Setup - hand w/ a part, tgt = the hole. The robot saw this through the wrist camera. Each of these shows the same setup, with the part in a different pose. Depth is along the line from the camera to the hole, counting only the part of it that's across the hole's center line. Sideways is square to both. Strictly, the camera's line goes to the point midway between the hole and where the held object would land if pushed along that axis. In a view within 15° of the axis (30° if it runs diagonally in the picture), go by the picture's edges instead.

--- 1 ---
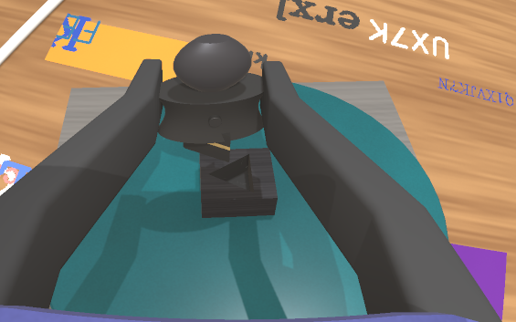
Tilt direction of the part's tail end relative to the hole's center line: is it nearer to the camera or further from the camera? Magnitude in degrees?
0.0°
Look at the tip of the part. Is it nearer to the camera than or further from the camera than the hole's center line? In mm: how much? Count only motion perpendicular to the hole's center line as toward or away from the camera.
1 mm nearer
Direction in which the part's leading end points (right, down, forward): [0.00, 0.75, 0.66]
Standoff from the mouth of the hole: 15 mm

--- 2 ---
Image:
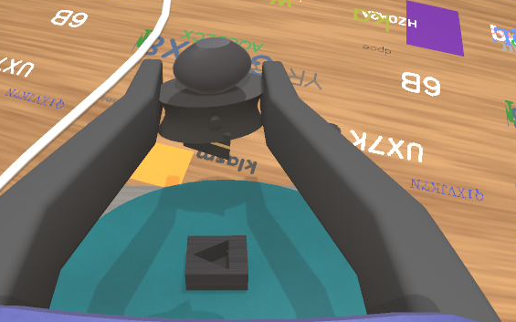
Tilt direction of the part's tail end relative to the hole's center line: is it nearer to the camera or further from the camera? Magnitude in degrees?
17.3° nearer
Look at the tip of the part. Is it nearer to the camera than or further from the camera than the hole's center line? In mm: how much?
10 mm nearer
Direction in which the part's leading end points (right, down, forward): [-0.01, 0.71, 0.71]
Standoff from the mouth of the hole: 63 mm

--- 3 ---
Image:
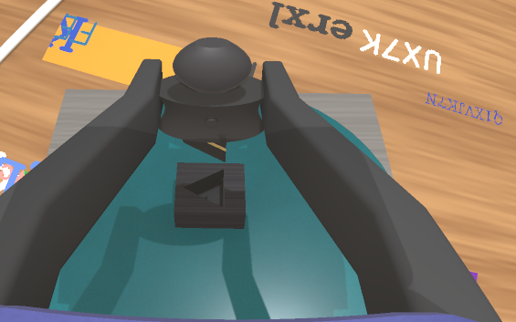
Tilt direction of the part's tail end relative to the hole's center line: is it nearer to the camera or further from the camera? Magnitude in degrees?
0.0°
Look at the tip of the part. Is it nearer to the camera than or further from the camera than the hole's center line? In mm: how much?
0 mm
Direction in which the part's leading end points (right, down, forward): [-0.01, 0.71, 0.71]
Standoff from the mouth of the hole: 26 mm

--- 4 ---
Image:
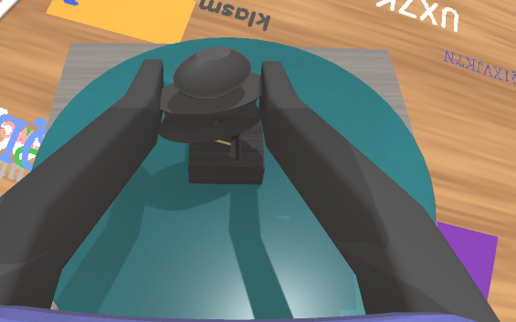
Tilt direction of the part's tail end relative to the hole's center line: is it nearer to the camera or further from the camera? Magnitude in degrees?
5.8° nearer
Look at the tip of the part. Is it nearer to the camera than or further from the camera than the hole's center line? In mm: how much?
3 mm nearer
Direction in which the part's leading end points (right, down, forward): [-0.02, 0.59, 0.81]
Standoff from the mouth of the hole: 6 mm

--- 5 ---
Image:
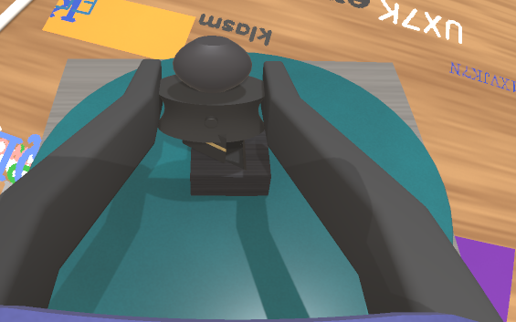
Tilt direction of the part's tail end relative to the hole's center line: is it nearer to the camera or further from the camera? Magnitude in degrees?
0.4° nearer
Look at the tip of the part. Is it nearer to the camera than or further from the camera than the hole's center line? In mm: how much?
0 mm
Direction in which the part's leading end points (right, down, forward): [-0.01, 0.73, 0.69]
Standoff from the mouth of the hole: 2 mm

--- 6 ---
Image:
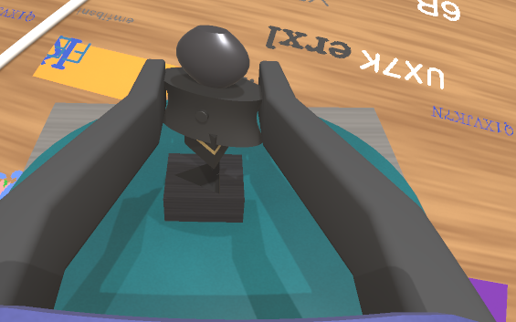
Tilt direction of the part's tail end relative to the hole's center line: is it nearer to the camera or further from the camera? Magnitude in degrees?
0.0°
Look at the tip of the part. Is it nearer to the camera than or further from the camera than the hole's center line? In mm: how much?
0 mm
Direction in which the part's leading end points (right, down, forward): [-0.01, 0.85, 0.53]
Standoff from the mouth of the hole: 10 mm

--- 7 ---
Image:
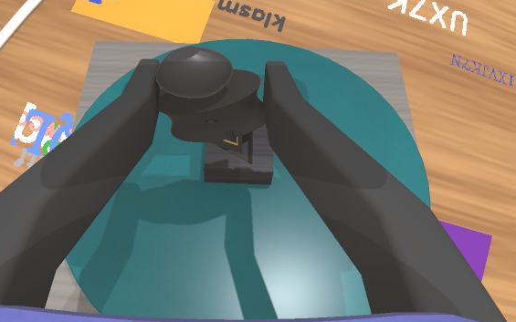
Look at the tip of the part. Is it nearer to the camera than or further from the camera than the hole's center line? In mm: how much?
10 mm nearer
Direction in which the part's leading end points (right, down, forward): [0.32, 0.58, 0.75]
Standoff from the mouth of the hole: 22 mm

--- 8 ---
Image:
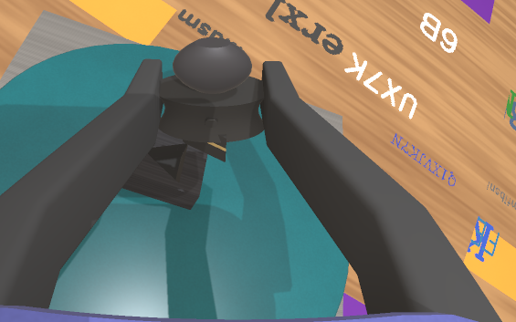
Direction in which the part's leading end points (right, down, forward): [-0.01, 0.71, 0.71]
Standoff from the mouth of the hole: 14 mm
